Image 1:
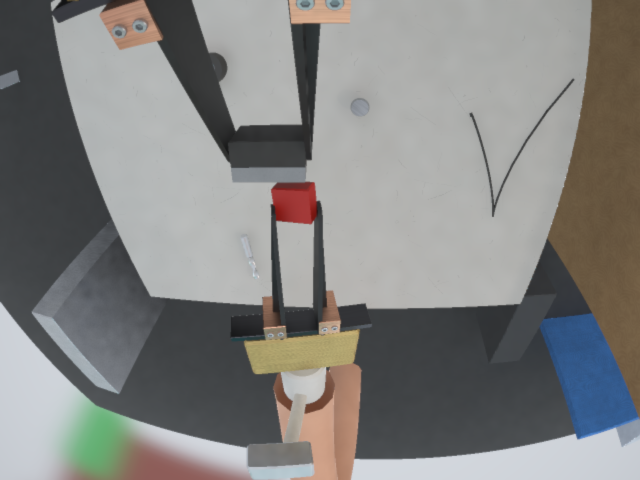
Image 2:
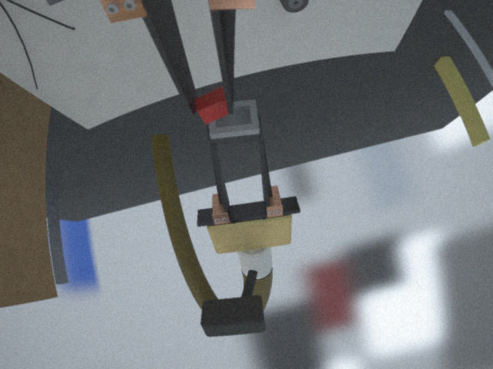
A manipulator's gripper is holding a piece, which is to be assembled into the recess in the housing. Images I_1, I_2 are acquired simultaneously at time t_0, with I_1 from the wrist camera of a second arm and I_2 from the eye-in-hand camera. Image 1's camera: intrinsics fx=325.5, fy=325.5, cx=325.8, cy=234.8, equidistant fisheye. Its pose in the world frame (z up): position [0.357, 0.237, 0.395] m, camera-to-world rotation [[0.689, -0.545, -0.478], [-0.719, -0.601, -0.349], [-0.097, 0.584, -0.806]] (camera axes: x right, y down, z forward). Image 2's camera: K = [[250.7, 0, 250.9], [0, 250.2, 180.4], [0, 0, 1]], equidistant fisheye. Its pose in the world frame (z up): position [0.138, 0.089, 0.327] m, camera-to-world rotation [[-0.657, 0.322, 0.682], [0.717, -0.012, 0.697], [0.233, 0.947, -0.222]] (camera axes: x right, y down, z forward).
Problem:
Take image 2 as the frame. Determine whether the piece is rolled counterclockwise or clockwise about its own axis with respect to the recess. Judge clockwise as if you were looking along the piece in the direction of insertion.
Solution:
Counterclockwise
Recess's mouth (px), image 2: (232,116)
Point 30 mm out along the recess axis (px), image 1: (274,214)
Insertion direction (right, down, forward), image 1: [0.03, -0.80, -0.59]
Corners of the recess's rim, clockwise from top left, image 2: (214,109), (249,105), (251,123), (216,127)
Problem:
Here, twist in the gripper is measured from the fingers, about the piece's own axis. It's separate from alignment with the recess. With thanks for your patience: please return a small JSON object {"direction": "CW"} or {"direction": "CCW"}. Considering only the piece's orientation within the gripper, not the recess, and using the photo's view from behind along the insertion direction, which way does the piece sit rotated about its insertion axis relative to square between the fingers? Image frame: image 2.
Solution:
{"direction": "CCW"}
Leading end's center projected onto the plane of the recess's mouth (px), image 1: (292,171)
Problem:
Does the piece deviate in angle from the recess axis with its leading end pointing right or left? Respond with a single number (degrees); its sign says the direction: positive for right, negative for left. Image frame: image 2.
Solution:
+6
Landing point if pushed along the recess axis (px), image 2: (218,117)
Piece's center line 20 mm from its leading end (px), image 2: (211,100)
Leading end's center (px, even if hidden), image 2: (217,112)
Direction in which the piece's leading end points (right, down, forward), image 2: [0.09, 0.17, 0.98]
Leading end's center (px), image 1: (292,184)
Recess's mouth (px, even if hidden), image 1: (271,171)
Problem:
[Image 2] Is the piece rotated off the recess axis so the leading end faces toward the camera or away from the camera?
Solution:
Away
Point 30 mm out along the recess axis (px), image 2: (230,96)
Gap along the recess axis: 8.8 mm
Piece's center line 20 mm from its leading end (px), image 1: (296,214)
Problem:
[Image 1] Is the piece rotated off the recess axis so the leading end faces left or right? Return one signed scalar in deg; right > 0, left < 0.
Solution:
-5
